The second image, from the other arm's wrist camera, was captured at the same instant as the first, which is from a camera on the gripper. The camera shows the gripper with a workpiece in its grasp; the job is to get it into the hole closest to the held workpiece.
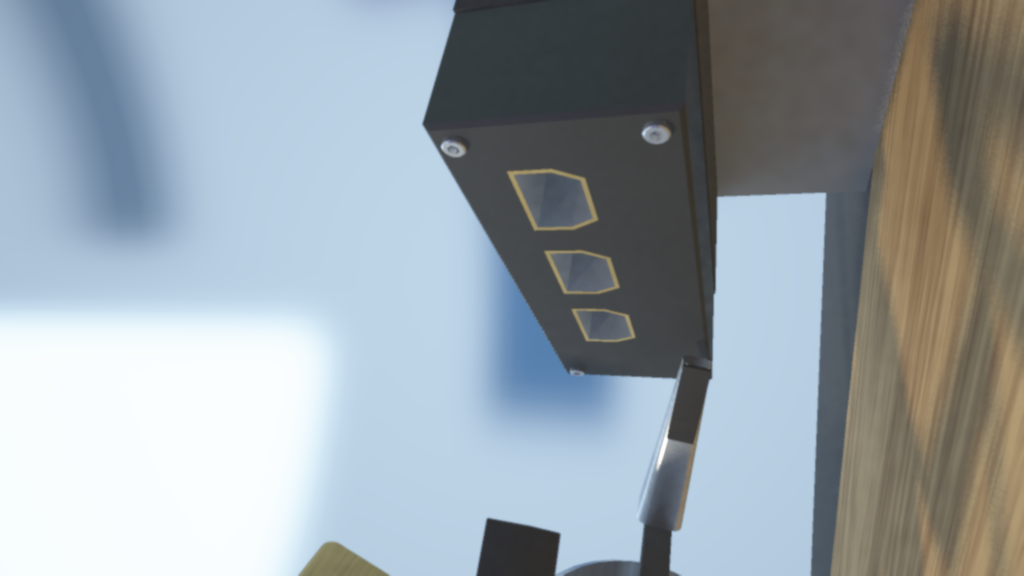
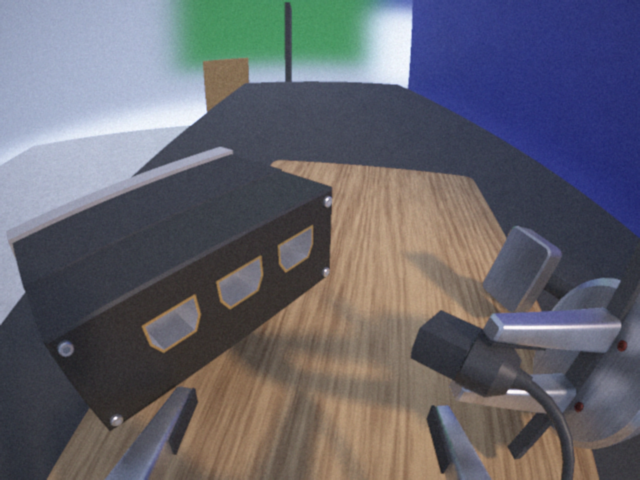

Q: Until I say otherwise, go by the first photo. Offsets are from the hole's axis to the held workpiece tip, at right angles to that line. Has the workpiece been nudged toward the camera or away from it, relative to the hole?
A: Away from it
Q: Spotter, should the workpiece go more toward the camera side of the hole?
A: Yes
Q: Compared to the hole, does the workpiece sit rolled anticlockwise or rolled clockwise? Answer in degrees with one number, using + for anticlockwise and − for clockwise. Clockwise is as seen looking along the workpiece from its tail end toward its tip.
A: -18
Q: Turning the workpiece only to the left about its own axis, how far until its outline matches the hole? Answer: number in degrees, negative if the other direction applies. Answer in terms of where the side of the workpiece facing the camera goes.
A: 18
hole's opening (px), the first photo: x=556, y=201
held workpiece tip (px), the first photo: x=522, y=529
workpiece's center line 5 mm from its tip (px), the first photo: x=518, y=557
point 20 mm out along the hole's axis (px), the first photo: x=543, y=277
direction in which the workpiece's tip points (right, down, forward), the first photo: [0.17, -0.89, 0.43]
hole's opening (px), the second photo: x=296, y=250
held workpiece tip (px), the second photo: x=424, y=334
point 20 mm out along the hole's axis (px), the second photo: x=331, y=266
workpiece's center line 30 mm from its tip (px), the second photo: x=500, y=371
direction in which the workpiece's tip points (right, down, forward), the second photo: [-0.76, -0.33, 0.57]
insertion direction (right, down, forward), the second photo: [-0.77, -0.33, 0.54]
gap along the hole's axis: 69.7 mm
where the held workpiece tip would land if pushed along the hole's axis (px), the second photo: x=279, y=260
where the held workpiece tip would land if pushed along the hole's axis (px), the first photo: x=567, y=228
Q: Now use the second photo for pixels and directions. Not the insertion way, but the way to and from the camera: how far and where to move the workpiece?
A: 7.9 mm farther from the camera
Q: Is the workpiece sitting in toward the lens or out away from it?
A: in
